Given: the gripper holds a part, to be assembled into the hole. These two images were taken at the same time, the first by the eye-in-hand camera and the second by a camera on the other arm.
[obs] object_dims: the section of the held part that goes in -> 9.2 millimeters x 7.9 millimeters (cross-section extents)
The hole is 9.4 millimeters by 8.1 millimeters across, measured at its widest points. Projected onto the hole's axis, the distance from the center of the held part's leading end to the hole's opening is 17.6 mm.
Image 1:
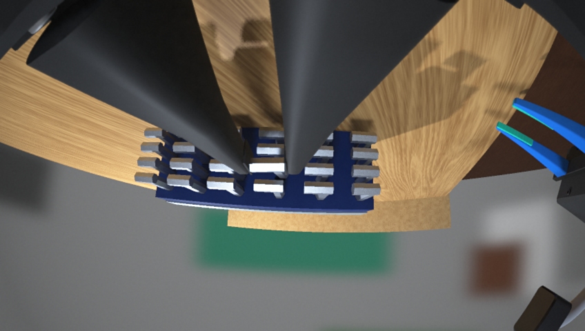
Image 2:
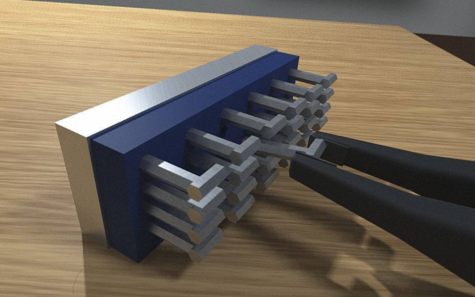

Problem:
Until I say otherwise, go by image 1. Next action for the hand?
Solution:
Tilt the part's tail end 3° right and 7° up in the image, pivoting on its leading end. Roll it 2° clockwise, as seen from its tail end. Shift the part 3.7 mm left. Then guide it straight in.
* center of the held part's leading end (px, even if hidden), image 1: [283, 173]
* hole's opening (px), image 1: [280, 177]
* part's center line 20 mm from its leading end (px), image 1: [280, 170]
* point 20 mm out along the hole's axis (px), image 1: [278, 172]
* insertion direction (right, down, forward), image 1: [0.00, 0.27, 0.96]
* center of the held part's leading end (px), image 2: [243, 143]
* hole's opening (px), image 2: [223, 132]
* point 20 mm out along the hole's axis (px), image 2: [250, 142]
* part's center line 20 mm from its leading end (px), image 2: [273, 149]
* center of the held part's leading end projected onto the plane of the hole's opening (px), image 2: [220, 134]
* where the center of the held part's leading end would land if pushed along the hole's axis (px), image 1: [284, 178]
